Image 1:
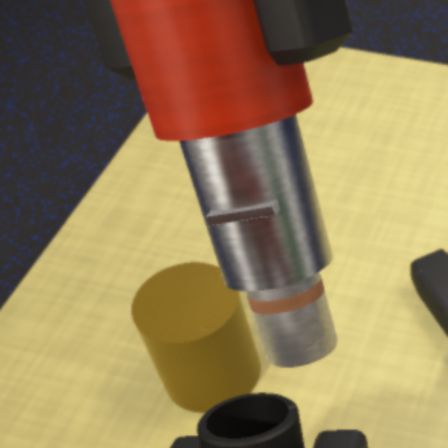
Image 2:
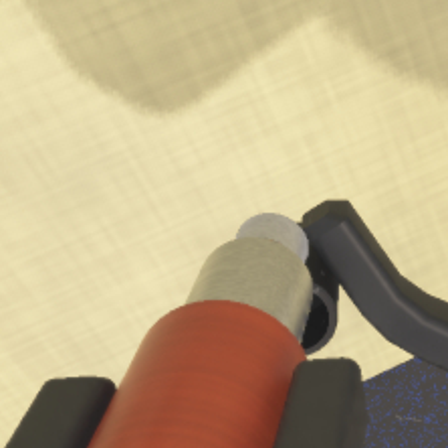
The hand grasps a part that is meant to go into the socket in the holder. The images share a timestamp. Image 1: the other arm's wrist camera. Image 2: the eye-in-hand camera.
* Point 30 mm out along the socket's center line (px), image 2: [281, 423]
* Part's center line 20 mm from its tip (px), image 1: [266, 225]
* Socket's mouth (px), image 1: [247, 416]

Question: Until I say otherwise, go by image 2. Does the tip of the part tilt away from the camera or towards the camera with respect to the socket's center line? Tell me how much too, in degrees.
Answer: 4° towards

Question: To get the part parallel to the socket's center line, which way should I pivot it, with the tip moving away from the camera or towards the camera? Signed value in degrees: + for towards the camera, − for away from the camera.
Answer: -4
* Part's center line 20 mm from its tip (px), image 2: [247, 312]
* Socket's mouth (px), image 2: [293, 319]
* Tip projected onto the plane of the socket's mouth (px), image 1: [306, 368]
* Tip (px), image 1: [303, 350]
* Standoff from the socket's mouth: 3.1 mm
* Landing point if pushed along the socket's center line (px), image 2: [273, 236]

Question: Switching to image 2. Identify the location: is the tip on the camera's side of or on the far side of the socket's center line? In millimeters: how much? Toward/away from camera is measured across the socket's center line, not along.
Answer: 13.5 mm to the camera's side

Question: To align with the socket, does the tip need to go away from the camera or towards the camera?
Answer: Away

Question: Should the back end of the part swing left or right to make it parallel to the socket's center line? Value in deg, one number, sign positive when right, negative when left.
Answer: +5
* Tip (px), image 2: [272, 244]

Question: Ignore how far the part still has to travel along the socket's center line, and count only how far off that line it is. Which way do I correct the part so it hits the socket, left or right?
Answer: right

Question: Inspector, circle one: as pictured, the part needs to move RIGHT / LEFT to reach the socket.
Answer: Right

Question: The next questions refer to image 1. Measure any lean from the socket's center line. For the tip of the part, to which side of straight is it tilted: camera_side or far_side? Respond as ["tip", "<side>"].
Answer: ["tip", "camera_side"]

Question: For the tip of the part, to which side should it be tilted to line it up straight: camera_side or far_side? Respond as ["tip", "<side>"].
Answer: ["tip", "far_side"]
